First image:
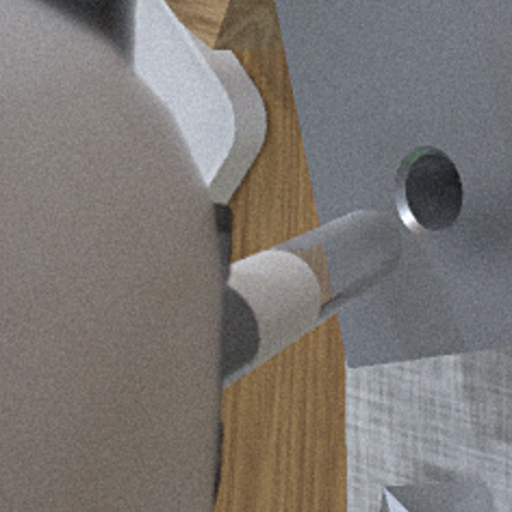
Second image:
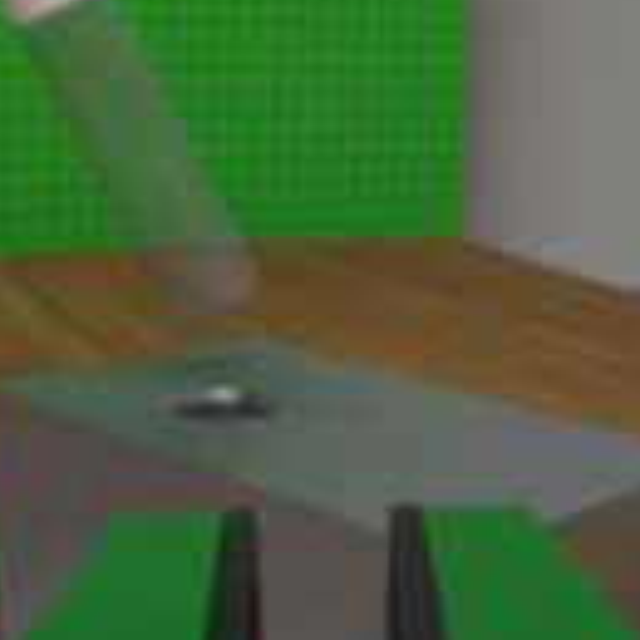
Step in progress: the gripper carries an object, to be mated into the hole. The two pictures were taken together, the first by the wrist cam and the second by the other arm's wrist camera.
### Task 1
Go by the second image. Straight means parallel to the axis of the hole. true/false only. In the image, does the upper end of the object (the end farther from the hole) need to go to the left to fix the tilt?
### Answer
false
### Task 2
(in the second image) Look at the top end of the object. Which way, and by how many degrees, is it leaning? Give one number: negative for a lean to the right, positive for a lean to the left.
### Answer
+27°
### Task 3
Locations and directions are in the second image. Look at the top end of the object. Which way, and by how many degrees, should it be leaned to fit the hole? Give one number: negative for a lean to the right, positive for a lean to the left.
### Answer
-27°
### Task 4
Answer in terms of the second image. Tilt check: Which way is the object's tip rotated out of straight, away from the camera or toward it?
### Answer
The tip is rotated 14° away from the camera.
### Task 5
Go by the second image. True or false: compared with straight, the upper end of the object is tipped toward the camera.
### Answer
True
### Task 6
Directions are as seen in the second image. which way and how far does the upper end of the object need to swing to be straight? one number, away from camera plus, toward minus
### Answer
+14°
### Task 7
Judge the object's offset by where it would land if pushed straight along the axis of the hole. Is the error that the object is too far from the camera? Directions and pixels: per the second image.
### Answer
Yes
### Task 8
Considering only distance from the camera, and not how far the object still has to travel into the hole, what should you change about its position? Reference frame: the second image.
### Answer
Move it closer to the camera
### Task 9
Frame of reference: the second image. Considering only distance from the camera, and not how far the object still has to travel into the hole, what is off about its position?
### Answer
It is too far from the camera
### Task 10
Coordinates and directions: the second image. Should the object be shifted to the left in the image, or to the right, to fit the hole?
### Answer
It should be shifted to the right.
